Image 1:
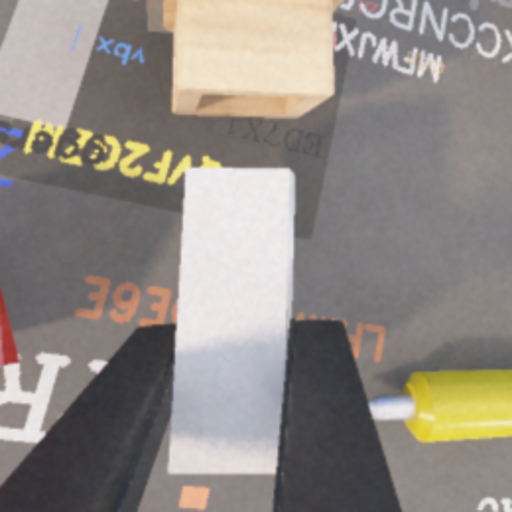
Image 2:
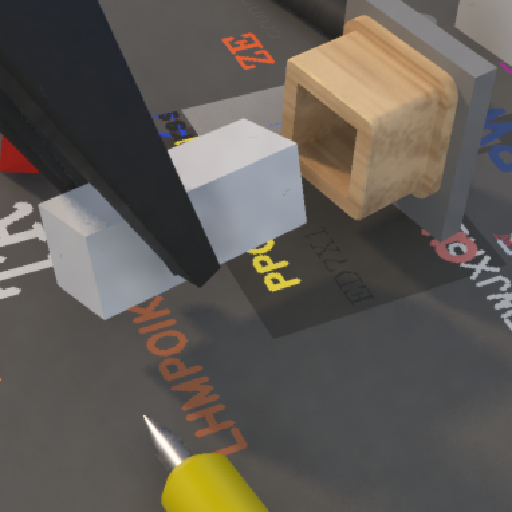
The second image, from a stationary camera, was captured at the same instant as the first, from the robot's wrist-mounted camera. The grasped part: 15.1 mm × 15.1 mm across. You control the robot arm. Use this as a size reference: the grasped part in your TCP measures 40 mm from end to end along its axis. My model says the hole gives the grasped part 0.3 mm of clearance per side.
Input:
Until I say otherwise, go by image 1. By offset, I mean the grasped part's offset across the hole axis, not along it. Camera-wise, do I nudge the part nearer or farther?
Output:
nearer

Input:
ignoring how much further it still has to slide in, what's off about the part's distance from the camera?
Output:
it's too far

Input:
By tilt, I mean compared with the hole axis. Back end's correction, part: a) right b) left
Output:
a

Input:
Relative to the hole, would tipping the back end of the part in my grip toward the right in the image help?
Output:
Yes
